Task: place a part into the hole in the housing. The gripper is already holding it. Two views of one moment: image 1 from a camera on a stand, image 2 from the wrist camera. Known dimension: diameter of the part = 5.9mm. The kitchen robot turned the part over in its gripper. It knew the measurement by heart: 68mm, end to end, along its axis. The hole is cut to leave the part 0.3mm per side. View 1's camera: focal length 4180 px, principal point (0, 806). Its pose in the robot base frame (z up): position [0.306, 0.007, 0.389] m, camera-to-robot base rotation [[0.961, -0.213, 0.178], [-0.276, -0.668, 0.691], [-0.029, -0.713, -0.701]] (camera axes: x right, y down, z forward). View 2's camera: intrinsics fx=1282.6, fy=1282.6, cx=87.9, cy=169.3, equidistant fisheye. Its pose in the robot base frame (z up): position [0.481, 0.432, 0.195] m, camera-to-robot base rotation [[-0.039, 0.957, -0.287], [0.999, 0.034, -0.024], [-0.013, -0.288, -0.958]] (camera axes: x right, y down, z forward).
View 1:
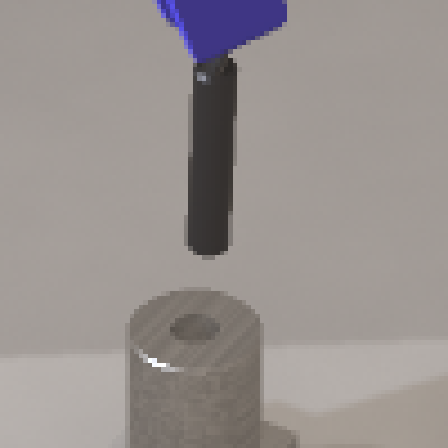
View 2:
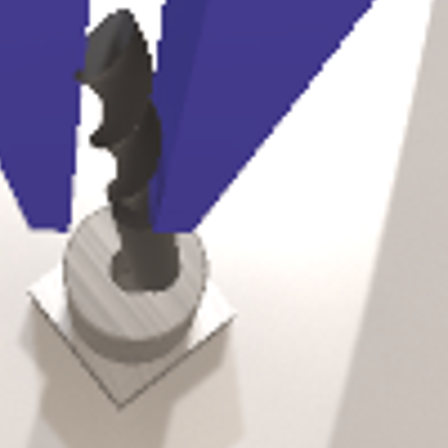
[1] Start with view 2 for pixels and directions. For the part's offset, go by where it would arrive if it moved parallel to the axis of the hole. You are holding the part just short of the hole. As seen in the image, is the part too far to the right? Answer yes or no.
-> Yes
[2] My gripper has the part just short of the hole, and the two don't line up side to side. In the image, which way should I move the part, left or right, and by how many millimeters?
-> Left, 2.0 mm
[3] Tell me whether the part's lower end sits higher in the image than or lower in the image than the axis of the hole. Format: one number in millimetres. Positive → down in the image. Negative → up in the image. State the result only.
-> 2.6
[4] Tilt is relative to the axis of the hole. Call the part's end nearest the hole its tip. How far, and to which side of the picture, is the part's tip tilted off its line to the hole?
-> 4.9° to the right
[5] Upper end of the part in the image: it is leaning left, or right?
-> left
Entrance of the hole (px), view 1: (195, 328)
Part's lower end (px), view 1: (208, 245)
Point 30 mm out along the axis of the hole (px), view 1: (196, 146)
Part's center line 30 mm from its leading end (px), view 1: (215, 69)
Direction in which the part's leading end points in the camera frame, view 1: [0.01, 0.65, 0.76]
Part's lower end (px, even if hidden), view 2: (155, 268)
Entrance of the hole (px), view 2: (135, 268)
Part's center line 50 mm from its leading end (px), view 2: (124, 132)
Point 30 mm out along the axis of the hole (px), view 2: (141, 207)
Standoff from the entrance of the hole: 11.9 mm
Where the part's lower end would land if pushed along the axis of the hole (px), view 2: (151, 288)
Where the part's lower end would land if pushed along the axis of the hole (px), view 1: (207, 315)
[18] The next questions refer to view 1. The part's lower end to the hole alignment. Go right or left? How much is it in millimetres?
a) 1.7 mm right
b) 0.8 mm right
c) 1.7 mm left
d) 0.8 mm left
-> c
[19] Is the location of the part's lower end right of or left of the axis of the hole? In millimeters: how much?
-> Right, 1.7 mm
